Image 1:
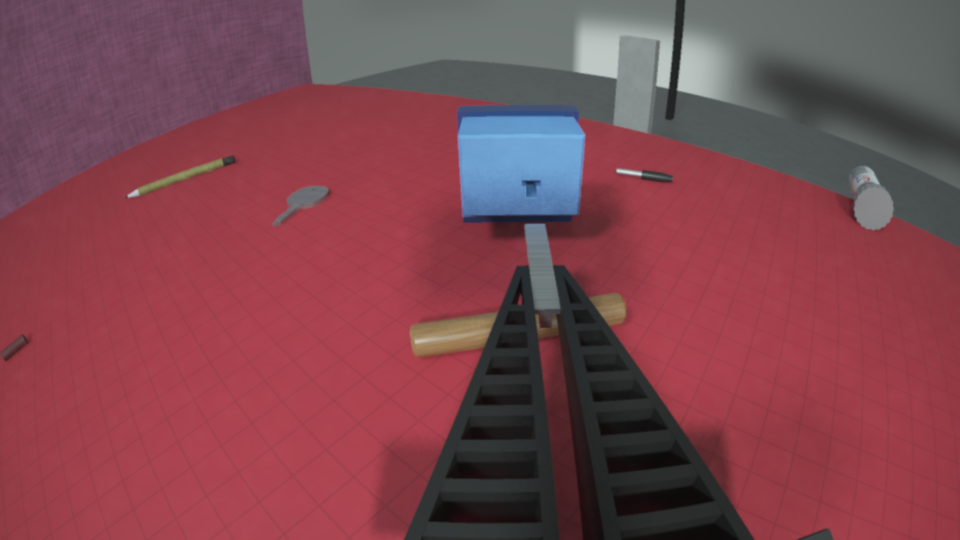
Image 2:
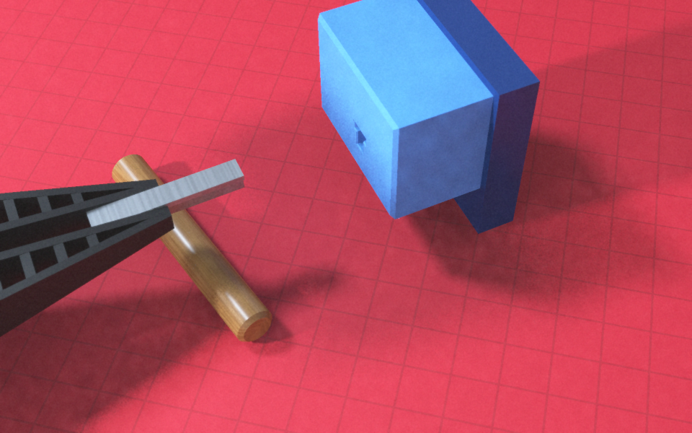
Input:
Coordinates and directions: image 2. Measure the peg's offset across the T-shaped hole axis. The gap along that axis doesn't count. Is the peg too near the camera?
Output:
No
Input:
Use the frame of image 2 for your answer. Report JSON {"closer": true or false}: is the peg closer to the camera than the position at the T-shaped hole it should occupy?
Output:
{"closer": false}
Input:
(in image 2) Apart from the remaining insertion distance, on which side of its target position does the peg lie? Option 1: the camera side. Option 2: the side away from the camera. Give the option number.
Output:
2
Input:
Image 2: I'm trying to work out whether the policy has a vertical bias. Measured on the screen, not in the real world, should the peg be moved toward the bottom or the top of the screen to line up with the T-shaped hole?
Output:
Bottom
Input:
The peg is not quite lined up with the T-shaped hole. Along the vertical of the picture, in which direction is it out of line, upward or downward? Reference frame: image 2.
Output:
Upward
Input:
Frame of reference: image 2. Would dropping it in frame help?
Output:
Yes
